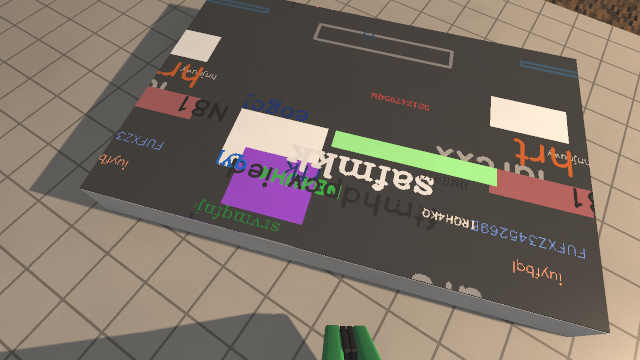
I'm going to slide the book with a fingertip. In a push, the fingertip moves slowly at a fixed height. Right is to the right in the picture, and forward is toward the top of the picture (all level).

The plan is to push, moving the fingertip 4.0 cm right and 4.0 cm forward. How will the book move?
It slides, and turns counterclockwise by about 15° (seen from above).
